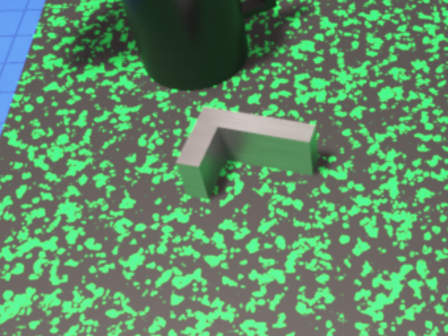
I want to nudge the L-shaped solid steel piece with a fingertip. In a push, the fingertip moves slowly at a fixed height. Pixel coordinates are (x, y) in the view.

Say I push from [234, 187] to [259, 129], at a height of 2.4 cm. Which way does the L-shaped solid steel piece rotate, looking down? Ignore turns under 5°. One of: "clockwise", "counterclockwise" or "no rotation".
counterclockwise
